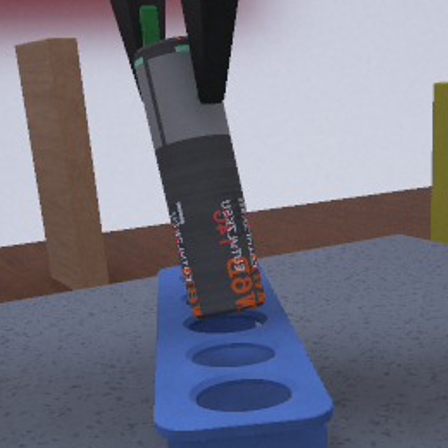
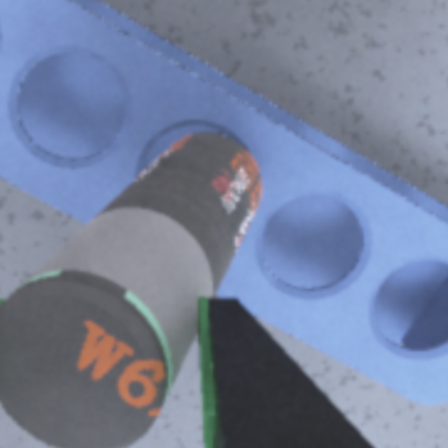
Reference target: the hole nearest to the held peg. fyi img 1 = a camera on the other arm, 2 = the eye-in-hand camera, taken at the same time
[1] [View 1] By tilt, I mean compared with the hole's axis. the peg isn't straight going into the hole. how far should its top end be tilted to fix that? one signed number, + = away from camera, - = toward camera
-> -12°

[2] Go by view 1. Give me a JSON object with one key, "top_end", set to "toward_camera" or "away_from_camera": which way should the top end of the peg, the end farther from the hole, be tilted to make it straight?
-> {"top_end": "toward_camera"}

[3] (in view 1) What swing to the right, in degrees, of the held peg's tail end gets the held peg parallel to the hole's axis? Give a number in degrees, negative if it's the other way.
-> +8

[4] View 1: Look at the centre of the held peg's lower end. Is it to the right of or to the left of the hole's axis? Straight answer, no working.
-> right

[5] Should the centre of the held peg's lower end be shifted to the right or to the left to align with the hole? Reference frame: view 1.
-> left

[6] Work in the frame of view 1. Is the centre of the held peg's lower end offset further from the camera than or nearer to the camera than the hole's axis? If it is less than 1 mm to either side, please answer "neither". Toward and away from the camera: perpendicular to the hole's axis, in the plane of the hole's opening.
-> nearer
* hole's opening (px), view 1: (225, 320)
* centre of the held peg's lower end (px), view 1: (230, 311)
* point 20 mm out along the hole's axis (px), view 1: (221, 271)
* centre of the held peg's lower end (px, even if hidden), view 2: (209, 183)
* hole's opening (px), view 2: (195, 179)
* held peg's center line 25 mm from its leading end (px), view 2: (187, 213)
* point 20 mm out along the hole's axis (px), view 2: (197, 201)
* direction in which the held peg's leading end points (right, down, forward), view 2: [0.24, -0.27, 0.93]
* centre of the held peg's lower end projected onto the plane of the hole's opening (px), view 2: (208, 179)
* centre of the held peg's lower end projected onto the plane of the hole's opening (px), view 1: (230, 322)

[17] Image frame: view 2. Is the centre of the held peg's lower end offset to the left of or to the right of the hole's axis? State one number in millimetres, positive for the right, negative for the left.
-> +3.8

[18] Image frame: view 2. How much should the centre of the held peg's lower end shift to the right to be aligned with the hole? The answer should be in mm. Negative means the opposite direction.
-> -3.8

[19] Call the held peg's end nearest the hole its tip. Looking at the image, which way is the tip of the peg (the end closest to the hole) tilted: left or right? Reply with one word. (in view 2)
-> right

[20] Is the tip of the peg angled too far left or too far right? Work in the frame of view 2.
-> Too far right
